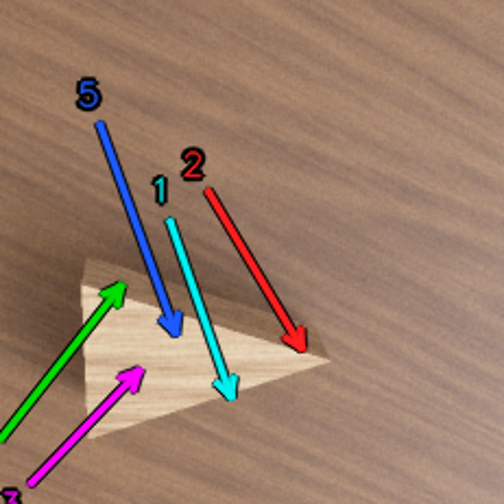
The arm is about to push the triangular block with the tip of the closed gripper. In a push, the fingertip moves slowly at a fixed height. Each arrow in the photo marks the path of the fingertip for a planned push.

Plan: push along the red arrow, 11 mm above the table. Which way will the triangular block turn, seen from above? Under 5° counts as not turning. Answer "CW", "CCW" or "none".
CW
